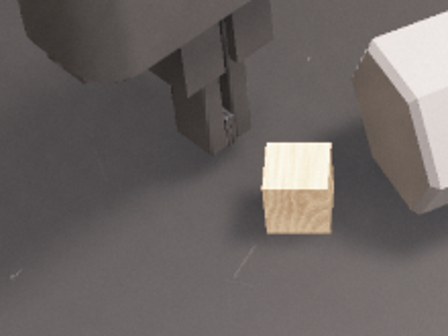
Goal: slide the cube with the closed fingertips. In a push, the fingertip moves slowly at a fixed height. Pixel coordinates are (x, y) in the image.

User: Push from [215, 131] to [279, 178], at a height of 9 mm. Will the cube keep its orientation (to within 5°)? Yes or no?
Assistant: Yes

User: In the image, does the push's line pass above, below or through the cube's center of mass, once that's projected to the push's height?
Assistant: Through it

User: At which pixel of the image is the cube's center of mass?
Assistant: [298, 187]

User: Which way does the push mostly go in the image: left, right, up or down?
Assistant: right
